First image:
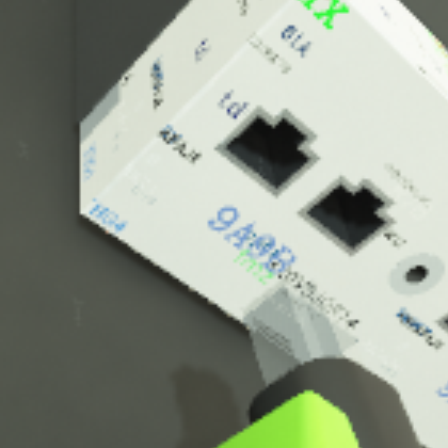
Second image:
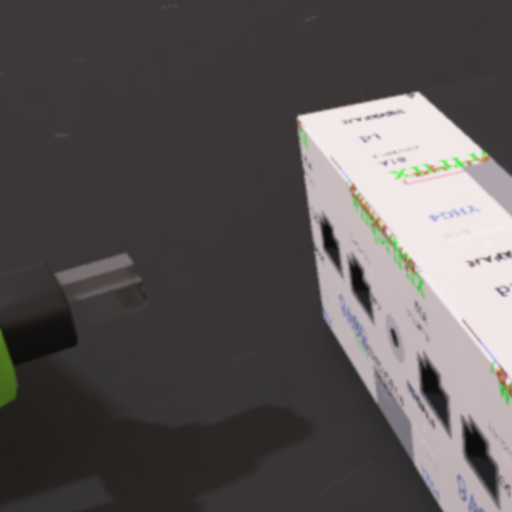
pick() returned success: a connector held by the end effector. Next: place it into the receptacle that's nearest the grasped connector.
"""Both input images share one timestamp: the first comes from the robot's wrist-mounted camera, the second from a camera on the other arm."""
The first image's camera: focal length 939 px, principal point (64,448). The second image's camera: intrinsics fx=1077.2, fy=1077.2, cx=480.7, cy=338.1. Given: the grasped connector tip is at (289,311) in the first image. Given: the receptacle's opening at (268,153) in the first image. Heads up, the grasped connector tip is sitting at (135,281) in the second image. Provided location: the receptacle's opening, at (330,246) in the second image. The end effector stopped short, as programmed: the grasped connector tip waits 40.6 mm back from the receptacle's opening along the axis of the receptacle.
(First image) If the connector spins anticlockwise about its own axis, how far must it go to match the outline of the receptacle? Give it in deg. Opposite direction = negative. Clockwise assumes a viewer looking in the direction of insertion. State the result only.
2
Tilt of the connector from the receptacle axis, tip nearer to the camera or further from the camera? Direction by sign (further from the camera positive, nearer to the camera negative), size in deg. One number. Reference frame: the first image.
-7
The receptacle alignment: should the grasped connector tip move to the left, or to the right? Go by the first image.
right
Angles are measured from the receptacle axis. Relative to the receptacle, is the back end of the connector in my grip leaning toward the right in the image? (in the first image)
Yes
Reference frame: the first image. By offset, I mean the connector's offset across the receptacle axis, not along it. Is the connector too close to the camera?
Yes.
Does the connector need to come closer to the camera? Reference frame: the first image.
No.
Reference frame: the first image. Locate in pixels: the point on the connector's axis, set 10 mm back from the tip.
(311,370)
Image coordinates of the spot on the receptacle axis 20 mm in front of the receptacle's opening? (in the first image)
(286,231)
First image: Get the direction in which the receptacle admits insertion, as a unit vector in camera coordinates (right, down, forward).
[0.01, -0.76, 0.64]
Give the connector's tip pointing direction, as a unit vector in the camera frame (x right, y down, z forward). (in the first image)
[-0.12, -0.81, 0.58]
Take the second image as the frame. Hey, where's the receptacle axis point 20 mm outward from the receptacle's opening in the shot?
(239,268)
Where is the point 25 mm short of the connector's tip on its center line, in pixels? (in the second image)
(10,318)
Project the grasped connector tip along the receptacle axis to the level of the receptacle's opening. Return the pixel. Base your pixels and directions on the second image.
(324,236)
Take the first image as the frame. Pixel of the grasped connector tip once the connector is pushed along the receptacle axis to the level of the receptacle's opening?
(251,137)
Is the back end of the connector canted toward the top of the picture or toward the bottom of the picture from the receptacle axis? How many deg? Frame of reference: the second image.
down, 3 degrees
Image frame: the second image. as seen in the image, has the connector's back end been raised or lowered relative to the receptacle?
it's been lowered.
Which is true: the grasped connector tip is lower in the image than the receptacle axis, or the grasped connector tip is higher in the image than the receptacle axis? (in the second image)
higher
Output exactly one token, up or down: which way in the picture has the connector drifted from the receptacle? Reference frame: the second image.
up
